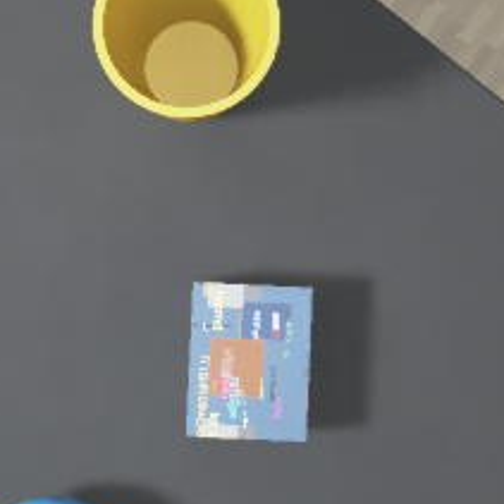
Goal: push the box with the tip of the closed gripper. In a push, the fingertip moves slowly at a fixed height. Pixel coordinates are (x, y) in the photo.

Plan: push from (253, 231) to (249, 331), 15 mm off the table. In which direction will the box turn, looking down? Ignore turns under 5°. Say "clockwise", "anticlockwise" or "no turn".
no turn

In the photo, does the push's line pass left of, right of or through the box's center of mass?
Through it

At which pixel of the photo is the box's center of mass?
(248, 358)

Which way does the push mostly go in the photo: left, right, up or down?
down
